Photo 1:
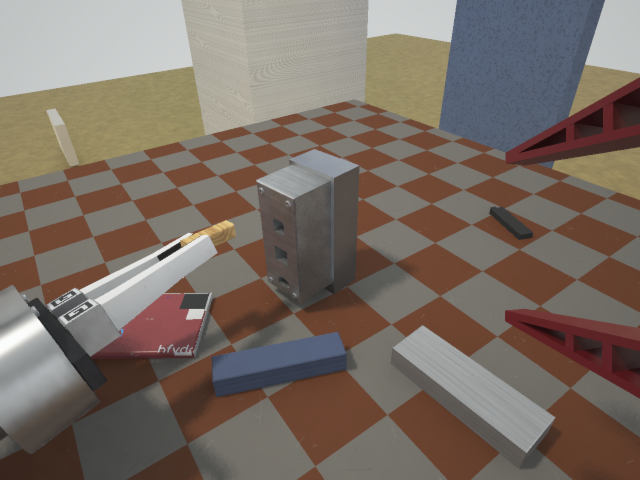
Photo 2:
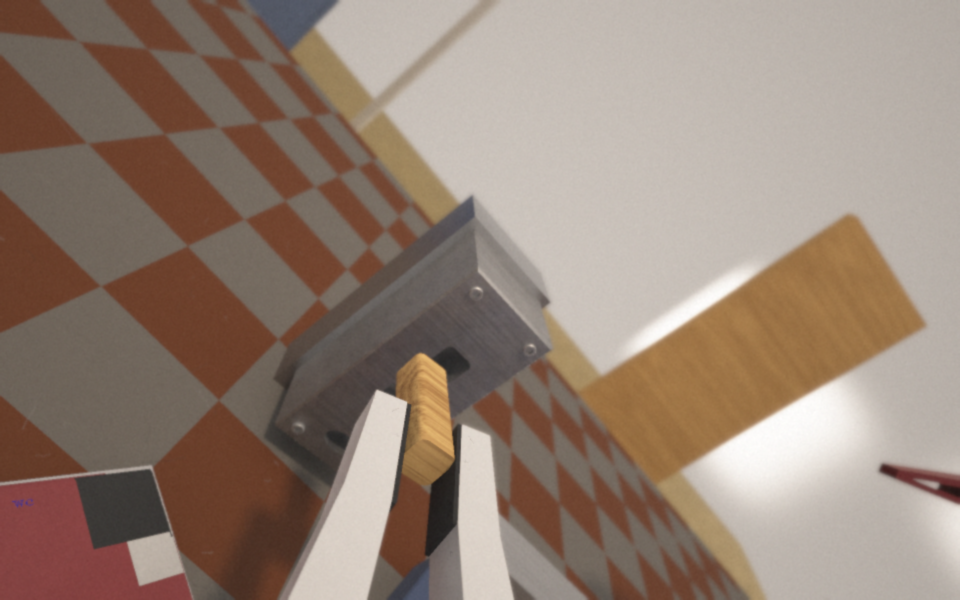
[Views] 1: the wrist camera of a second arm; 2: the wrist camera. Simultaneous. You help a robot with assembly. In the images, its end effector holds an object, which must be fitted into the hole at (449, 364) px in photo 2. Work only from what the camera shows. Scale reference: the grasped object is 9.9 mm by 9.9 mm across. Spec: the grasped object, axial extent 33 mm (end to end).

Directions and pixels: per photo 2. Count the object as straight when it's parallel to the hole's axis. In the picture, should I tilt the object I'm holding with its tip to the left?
No
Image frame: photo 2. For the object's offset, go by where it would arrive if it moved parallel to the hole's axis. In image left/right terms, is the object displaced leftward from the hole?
Yes
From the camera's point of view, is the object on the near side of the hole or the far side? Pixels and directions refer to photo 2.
The near side.
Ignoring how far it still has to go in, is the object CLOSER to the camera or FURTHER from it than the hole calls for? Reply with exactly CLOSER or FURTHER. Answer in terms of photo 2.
CLOSER
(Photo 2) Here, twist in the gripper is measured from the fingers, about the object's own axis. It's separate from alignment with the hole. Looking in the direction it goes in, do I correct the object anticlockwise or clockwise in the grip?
anticlockwise
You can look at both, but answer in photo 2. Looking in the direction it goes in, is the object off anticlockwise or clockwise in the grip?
clockwise
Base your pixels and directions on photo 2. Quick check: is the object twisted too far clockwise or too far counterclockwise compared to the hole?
counterclockwise
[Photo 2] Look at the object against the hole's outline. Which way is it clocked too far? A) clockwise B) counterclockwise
B
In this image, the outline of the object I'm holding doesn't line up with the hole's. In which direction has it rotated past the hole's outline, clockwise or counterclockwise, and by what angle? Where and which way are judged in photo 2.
Counterclockwise, 4.7°.
